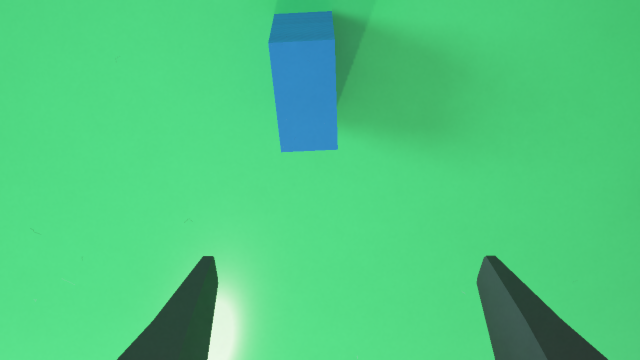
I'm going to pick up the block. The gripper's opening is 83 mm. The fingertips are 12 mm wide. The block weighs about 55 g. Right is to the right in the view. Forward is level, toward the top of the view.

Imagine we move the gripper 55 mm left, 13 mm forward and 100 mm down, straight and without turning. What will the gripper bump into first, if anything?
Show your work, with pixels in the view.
Path of the gripper's tip: (348, 268) to (217, 88)
Height above the table: 131 mm to 32 mm
After 107 mm, a finger hits the block at (314, 88).
Answer: The block

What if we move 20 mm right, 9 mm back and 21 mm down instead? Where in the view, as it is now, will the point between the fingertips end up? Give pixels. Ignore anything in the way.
(399, 241)

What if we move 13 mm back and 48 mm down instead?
(340, 201)

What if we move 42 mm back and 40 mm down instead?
(339, 263)
